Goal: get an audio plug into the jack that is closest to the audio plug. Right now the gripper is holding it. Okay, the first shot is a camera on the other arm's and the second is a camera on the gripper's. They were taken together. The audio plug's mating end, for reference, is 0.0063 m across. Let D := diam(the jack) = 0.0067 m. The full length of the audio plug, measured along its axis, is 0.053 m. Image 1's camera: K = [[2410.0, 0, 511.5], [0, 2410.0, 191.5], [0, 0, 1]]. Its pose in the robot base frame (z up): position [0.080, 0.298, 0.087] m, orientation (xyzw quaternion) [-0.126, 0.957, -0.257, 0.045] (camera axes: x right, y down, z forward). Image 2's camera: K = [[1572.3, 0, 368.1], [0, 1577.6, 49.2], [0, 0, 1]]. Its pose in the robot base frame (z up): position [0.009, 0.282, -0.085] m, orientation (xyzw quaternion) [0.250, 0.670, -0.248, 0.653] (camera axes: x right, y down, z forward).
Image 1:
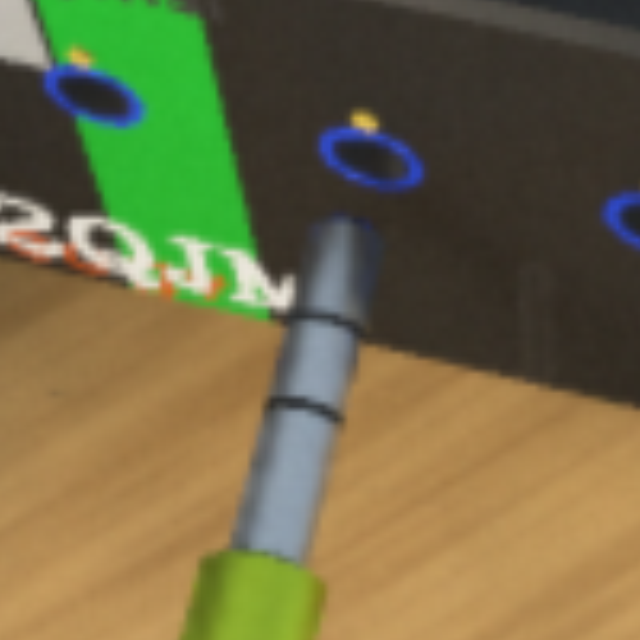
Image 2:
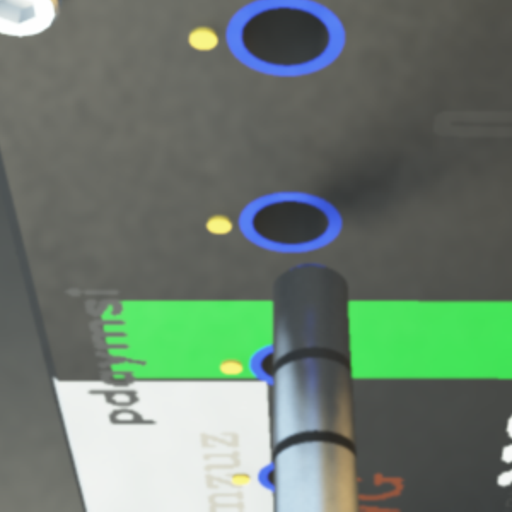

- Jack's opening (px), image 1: [371, 158]
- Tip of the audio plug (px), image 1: [350, 228]
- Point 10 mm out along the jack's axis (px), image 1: [334, 262]
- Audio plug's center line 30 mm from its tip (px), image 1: [263, 576]
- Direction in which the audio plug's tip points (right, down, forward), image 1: [0.19, -0.87, 0.46]
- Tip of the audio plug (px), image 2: [309, 280]
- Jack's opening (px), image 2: [290, 222]
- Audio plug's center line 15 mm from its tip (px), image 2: [314, 435]
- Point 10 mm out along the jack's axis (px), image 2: [288, 323]
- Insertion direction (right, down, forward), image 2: [-0.01, -0.75, 0.66]
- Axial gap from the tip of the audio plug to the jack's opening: 5.8 mm
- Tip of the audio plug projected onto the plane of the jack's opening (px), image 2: [310, 223]
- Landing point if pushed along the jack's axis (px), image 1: [371, 169]
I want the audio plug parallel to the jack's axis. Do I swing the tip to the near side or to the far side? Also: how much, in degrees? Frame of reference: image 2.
Near side, 5°
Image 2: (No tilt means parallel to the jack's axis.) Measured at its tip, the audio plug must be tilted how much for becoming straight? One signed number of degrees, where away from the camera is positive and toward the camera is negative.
-5°
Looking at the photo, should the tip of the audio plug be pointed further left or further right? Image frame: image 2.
It should be pointed further right.
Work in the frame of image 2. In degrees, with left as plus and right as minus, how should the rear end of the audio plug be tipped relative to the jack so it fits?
+2°
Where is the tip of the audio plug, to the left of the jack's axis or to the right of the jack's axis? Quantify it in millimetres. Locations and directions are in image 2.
Right, 1.7 mm
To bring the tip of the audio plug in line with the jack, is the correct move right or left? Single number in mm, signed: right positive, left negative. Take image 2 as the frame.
-1.7
